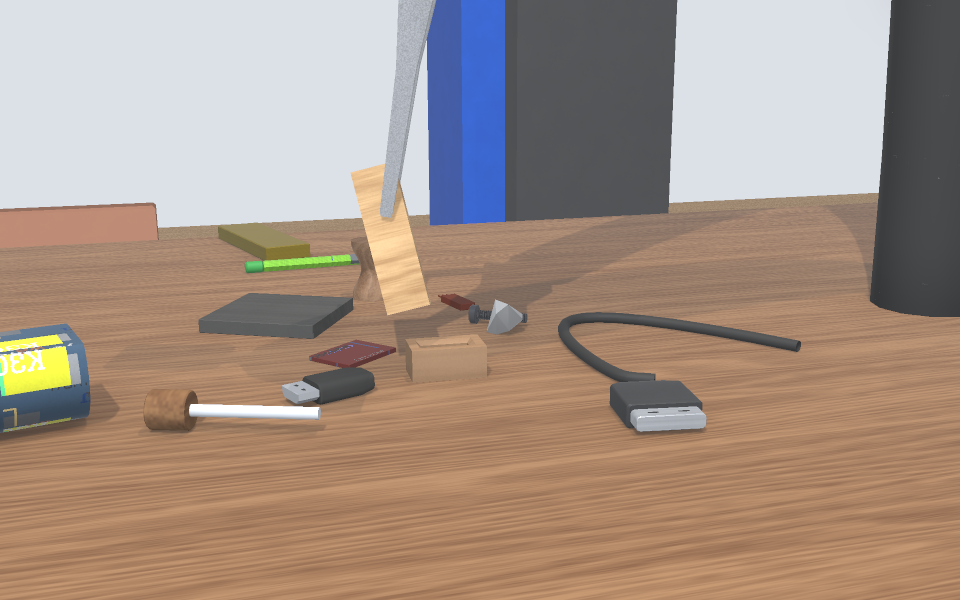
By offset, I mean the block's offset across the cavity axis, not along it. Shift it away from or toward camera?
Toward
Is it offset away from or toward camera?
Away
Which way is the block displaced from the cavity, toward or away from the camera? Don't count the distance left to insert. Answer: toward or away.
away
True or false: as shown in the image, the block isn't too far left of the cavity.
False
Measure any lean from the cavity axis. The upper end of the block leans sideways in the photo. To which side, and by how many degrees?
Left, 13°
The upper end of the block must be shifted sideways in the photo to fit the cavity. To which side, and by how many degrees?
Right, 13°
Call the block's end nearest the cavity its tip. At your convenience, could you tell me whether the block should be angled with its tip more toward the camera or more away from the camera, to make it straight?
Away
